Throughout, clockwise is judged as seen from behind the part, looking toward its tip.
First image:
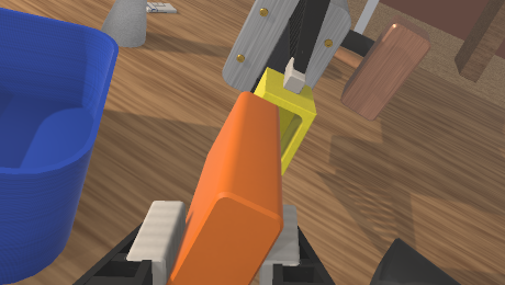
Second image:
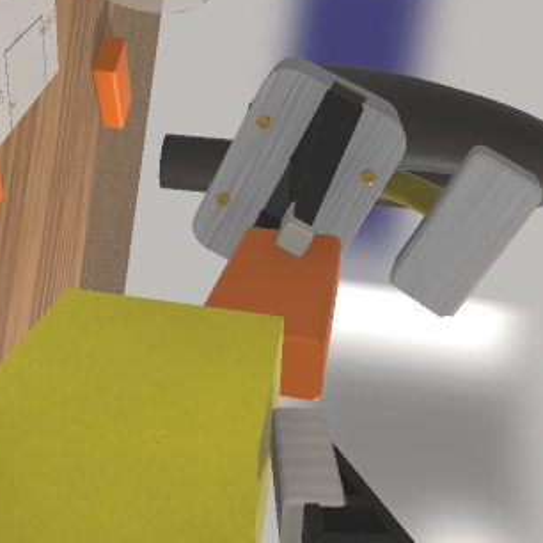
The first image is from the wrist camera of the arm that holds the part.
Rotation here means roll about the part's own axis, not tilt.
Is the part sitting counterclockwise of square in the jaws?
No
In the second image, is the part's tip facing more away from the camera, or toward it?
Toward
